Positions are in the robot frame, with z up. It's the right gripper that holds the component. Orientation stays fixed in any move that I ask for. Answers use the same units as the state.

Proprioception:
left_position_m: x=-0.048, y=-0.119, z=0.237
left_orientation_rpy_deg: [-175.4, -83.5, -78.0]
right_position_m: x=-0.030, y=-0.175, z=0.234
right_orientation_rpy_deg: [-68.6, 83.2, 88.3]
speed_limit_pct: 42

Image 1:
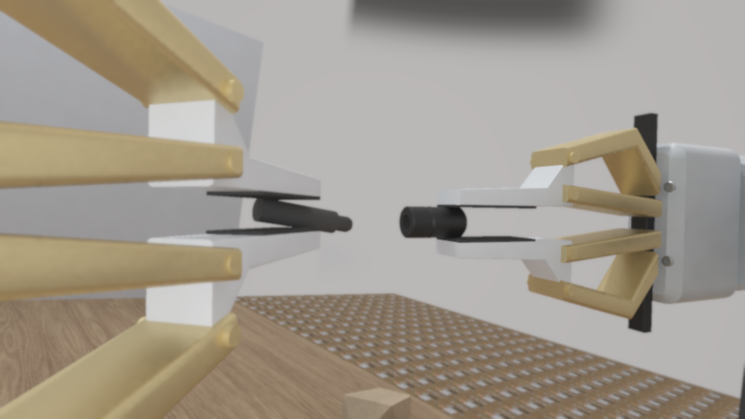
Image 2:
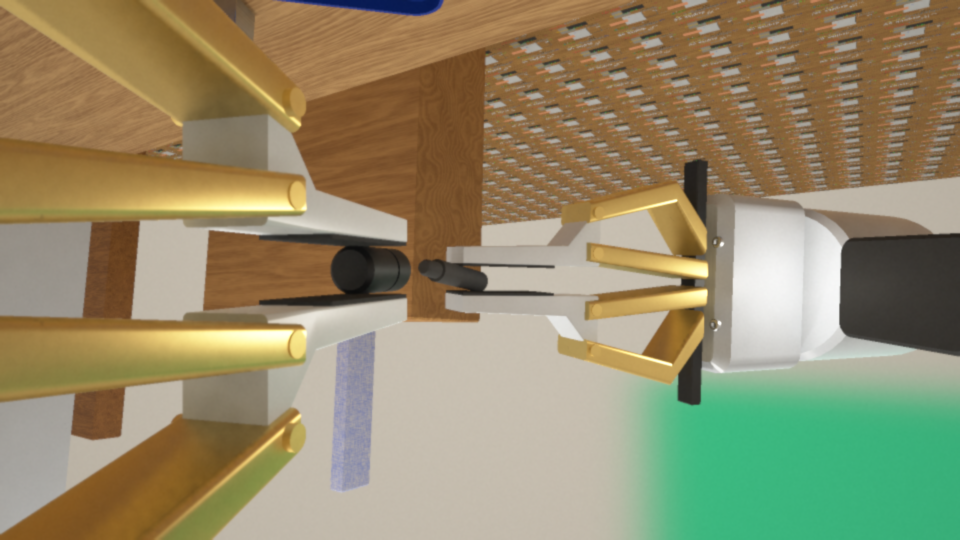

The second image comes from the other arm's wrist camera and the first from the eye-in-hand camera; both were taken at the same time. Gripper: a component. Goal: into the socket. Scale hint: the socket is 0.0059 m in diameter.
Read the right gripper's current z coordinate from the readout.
0.234 m
